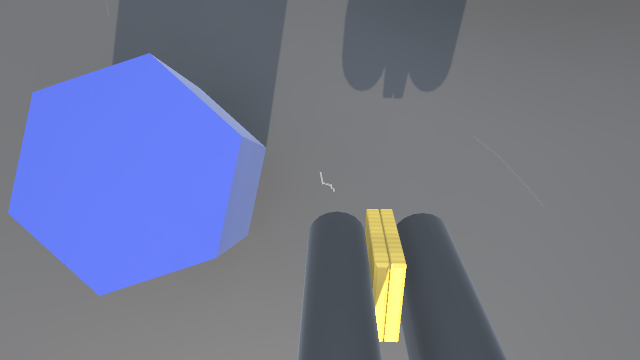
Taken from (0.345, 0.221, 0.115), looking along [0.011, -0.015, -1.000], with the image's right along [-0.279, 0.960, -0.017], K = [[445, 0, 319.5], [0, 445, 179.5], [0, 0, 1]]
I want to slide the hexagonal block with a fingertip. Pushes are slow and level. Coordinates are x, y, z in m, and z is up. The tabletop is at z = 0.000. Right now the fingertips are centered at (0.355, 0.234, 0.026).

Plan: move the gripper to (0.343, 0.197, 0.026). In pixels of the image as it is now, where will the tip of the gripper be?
(216, 136)

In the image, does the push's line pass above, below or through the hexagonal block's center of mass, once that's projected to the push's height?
Above it

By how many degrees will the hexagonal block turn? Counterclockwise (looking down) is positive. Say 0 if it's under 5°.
20

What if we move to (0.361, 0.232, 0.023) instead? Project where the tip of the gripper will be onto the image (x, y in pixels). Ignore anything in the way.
(359, 267)
